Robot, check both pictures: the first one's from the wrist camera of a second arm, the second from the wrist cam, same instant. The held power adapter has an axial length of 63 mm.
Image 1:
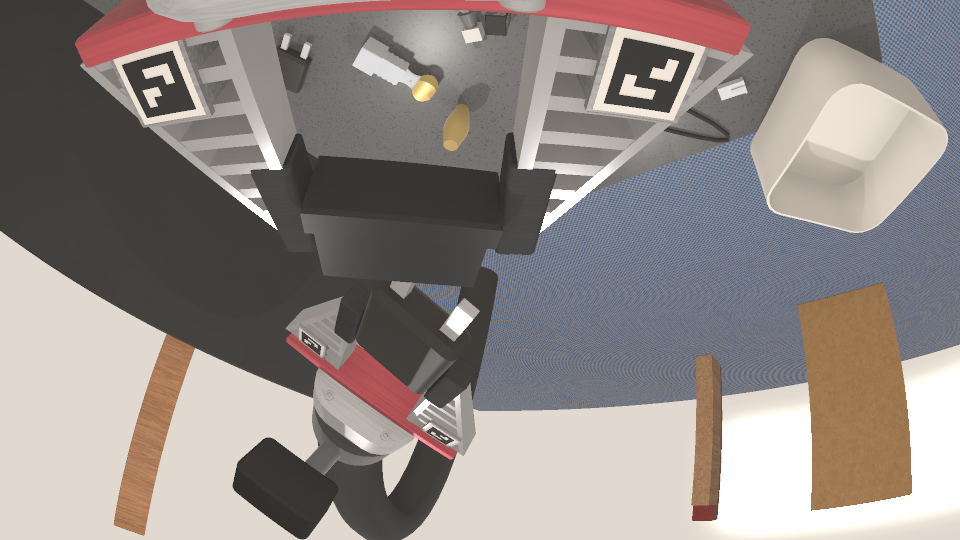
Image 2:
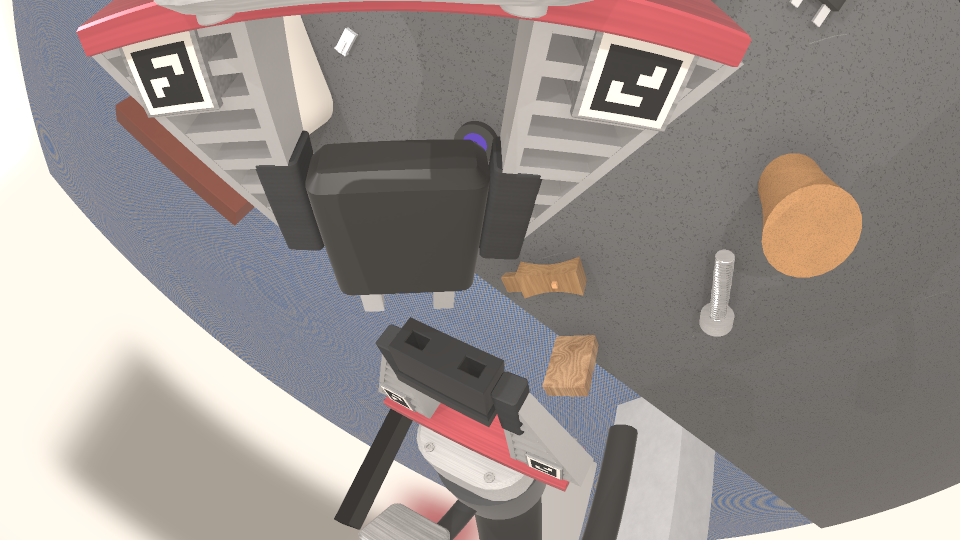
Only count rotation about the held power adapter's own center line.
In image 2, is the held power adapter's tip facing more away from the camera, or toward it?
away

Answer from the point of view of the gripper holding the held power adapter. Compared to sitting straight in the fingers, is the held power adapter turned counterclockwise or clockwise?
counterclockwise

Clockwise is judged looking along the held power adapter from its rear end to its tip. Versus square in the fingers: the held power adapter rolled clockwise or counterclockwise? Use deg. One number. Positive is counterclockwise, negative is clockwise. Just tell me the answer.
6
